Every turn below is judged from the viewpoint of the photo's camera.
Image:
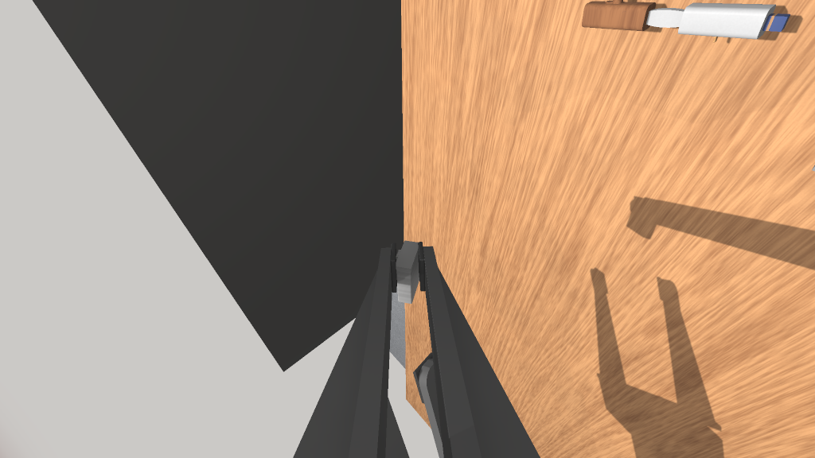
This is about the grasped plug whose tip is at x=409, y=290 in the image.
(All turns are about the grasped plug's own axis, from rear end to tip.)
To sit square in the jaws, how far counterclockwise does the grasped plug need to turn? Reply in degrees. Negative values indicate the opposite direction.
16
